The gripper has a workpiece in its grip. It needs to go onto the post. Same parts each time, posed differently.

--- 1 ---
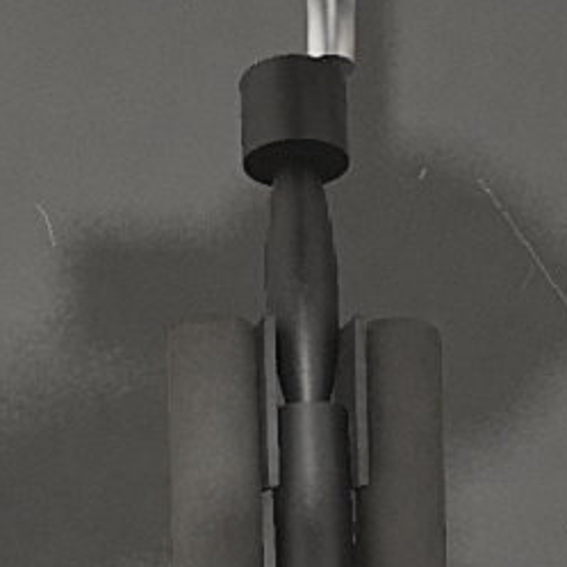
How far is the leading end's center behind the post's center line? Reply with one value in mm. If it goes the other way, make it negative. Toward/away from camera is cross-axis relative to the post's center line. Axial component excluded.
0.9

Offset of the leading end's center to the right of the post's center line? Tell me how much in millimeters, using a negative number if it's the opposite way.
-4.3
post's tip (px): (331, 67)
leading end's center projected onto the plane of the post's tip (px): (292, 70)
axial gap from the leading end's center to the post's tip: 1.3 mm

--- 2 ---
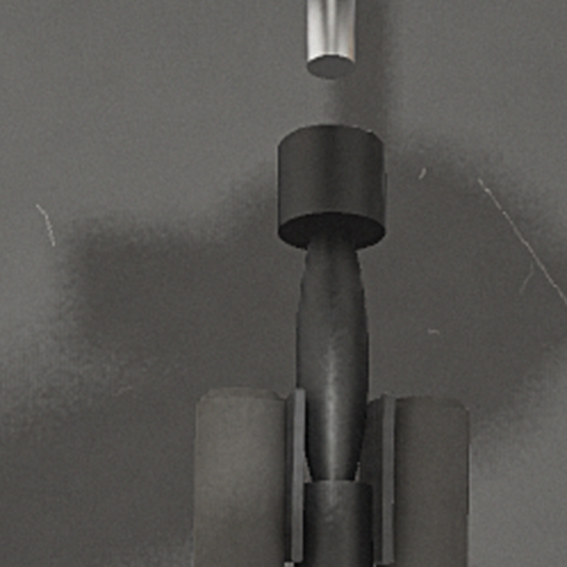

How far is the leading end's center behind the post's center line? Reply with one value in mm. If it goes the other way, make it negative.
0.0

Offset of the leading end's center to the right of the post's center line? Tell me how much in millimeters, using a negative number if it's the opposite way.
0.0
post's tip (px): (331, 67)
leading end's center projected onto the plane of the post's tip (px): (331, 67)
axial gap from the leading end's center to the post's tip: 9.2 mm

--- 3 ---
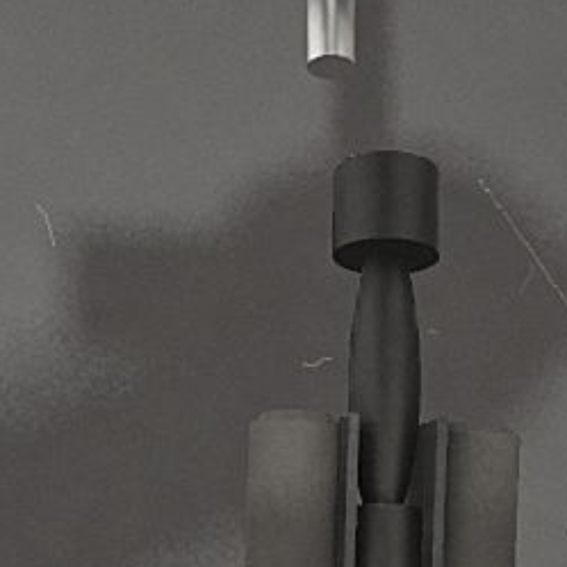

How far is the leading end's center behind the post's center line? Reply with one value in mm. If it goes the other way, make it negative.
1.5

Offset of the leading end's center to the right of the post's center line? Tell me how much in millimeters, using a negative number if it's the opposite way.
6.1
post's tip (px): (331, 67)
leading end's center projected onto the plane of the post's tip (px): (385, 73)
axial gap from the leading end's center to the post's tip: 11.4 mm
